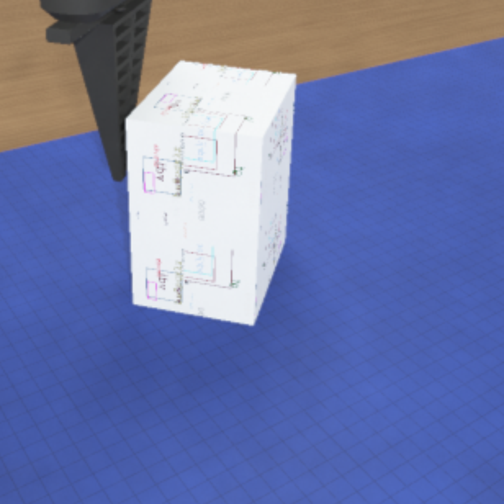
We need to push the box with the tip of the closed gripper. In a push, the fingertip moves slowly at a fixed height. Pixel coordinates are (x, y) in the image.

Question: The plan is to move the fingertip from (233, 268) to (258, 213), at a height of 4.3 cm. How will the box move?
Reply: It slides, and turns counterclockwise by about 30° (seen from above).
